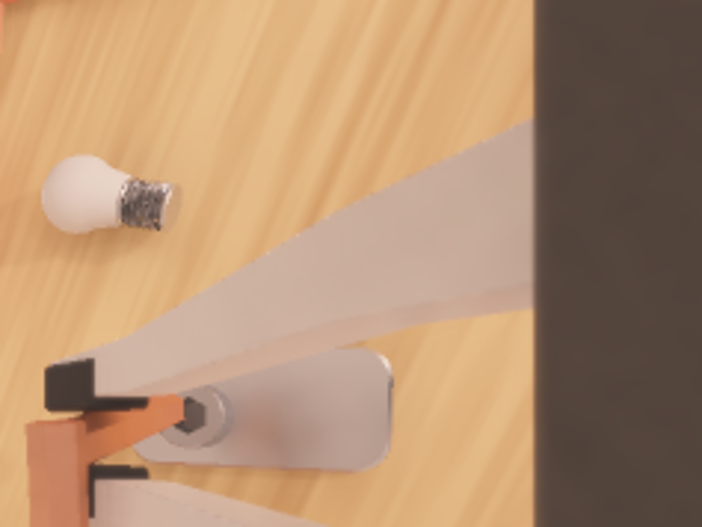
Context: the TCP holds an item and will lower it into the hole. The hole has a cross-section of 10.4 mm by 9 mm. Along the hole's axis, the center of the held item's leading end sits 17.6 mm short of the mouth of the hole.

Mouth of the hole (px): (188, 415)
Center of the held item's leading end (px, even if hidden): (166, 409)
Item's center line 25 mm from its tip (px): (141, 418)
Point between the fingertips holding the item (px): (72, 438)
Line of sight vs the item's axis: 13°
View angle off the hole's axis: 14°
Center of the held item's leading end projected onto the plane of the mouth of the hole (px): (185, 411)
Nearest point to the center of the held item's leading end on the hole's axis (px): (169, 414)

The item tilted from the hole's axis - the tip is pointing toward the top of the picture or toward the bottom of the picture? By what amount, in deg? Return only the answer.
7° up

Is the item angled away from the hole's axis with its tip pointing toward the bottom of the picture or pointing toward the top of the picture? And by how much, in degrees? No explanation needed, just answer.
7° up

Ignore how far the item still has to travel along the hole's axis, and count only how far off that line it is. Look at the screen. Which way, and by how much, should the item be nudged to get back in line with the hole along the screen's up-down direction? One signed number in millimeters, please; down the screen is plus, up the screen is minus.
+1.3 mm

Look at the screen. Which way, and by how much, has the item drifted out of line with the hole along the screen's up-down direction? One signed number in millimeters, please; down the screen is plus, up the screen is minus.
-1.3 mm

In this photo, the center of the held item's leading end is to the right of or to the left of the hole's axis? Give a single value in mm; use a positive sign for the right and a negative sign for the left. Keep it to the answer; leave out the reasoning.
-0.8

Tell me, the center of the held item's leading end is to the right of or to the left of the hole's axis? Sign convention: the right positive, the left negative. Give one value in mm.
-0.8

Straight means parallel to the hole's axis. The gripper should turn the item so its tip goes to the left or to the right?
So the tip goes to the right.
